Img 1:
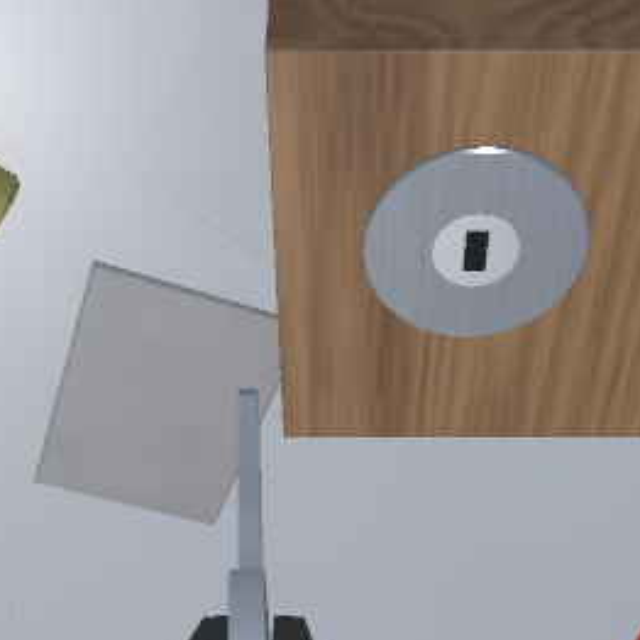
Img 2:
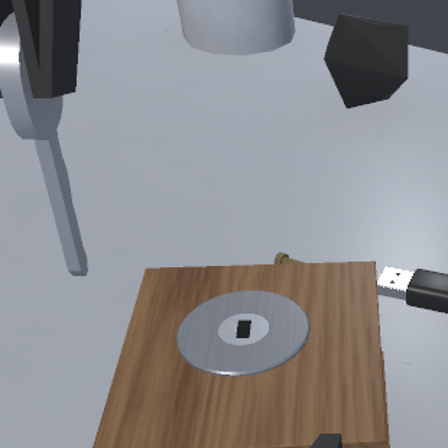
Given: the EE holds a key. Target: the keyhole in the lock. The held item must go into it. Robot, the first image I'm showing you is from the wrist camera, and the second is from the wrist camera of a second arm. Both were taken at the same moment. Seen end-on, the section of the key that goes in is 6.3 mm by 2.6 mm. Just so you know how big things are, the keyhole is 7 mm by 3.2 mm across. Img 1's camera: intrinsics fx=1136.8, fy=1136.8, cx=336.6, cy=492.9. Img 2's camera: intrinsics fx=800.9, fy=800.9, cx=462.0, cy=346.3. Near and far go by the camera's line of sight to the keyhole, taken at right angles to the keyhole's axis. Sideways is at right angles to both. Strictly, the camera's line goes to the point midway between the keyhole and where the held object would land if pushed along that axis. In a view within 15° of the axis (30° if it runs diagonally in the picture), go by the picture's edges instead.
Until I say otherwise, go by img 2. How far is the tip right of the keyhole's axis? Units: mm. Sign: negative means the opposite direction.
-31.6
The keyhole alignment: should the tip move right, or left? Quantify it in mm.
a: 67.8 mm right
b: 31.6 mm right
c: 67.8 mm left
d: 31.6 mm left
b
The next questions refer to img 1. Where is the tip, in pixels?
[248, 393]
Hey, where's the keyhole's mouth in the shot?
[475, 251]
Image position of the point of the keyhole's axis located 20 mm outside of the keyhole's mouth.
[488, 343]
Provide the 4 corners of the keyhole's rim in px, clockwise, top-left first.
[466, 230], [489, 230], [485, 271], [462, 271]
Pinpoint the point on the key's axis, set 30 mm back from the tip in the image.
[250, 571]
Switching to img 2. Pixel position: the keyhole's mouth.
[243, 329]
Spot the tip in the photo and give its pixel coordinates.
[80, 273]
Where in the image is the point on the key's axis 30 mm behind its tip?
[49, 147]
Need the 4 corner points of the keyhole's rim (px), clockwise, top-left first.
[238, 320], [251, 319], [249, 338], [235, 338]
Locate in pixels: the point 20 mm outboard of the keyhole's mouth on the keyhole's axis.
[232, 262]
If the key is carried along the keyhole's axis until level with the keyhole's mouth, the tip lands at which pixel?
[106, 351]
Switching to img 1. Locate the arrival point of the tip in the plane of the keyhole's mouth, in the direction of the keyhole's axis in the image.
[256, 286]
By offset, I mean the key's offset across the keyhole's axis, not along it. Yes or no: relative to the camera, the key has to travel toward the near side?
Yes
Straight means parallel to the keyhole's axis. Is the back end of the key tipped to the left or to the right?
right
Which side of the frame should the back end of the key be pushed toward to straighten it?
Left
